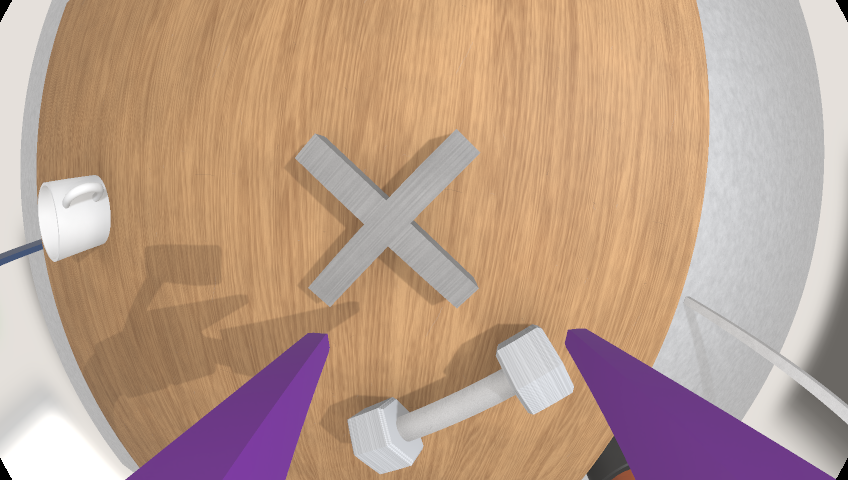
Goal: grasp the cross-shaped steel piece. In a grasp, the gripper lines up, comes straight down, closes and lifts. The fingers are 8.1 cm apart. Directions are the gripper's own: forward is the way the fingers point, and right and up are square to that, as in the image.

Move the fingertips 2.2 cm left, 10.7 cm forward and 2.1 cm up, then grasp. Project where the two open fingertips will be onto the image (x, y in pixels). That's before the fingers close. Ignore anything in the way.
[341, 221] and [465, 221]

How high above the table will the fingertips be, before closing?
1.4 cm

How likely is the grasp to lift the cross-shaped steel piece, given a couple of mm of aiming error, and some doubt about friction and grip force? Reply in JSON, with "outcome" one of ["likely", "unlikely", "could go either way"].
{"outcome": "likely"}
